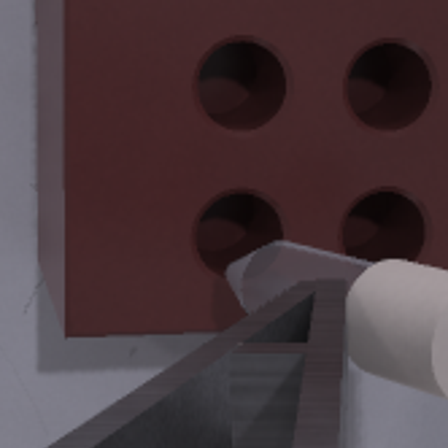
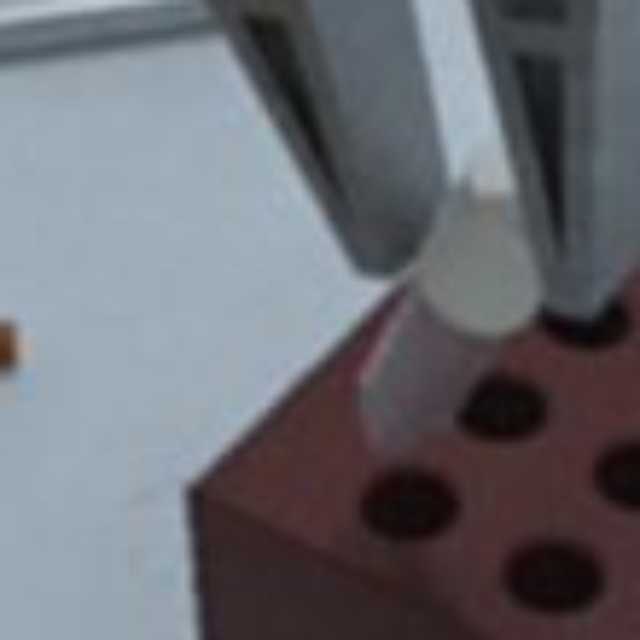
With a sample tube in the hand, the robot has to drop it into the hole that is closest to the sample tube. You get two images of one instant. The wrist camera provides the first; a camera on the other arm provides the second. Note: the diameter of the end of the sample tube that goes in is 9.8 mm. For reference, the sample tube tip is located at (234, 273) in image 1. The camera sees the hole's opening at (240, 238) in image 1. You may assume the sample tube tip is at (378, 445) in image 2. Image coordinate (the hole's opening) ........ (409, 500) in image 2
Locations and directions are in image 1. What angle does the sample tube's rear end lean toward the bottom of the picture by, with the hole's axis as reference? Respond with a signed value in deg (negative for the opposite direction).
-1
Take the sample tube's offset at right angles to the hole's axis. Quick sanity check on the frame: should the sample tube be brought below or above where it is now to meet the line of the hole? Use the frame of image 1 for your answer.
Above
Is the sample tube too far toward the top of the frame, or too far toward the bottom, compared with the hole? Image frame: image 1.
Too far toward the bottom
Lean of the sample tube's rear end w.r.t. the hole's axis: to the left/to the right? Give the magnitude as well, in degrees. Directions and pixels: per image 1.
Right, 22 degrees
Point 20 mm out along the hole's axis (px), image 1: (276, 274)
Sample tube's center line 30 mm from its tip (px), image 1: (400, 320)
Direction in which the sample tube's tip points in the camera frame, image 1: [-0.61, -0.15, 0.78]
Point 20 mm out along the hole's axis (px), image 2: (410, 356)
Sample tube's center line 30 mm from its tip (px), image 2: (483, 269)
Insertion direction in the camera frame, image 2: [-0.07, 0.59, 0.80]
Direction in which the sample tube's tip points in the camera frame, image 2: [-0.40, 0.41, 0.82]
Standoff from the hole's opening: 8.5 mm
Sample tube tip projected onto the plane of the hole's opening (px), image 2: (378, 504)
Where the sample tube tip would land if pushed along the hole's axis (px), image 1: (221, 257)
